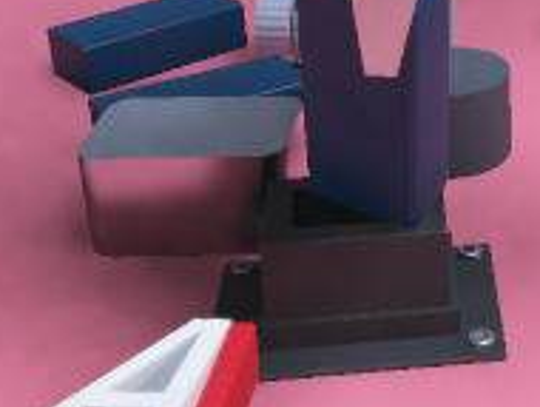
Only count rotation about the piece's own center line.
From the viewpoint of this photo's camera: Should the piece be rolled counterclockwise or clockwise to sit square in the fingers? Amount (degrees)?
Counterclockwise, 29°
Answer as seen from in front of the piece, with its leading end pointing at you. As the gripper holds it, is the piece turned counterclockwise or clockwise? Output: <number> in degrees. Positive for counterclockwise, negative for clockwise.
+29
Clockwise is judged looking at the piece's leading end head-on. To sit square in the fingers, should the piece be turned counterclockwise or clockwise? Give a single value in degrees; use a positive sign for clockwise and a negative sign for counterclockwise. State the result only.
+29
